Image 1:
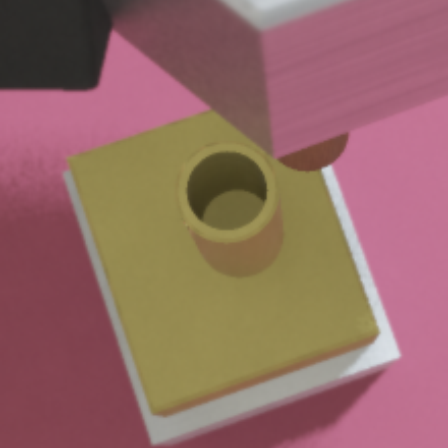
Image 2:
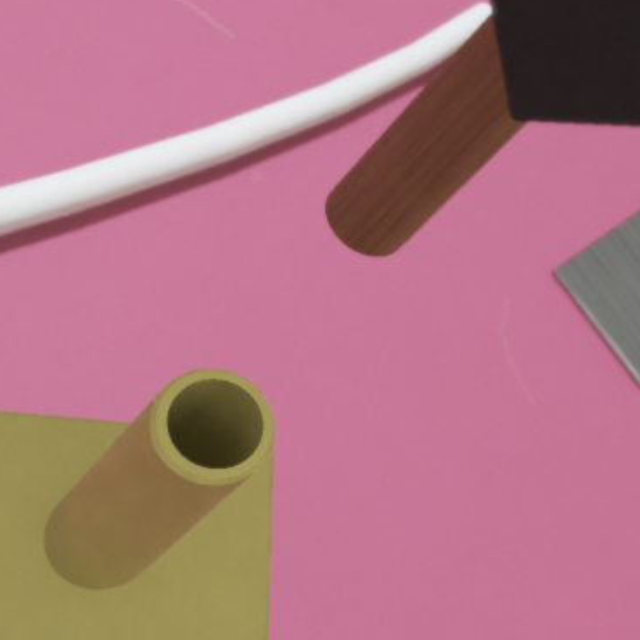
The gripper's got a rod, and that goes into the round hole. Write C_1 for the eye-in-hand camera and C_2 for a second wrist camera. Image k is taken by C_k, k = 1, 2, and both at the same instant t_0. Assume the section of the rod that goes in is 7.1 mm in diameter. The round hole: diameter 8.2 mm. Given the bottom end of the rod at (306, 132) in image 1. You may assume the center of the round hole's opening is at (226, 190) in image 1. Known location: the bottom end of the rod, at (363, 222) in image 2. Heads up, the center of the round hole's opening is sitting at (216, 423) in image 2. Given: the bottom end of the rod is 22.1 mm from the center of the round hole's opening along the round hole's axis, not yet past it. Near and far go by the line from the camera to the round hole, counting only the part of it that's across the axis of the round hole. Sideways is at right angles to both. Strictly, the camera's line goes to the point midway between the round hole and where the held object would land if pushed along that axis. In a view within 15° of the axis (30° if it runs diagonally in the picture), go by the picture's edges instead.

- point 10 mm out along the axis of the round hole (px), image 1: (220, 169)
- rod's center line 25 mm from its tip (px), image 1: (307, 36)
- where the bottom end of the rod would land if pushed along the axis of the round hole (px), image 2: (245, 345)
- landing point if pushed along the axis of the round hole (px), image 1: (306, 185)
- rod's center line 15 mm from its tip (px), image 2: (462, 118)
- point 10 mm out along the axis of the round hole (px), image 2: (267, 372)

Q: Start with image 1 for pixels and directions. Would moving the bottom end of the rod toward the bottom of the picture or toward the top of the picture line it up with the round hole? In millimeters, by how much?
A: down, 0.5 mm
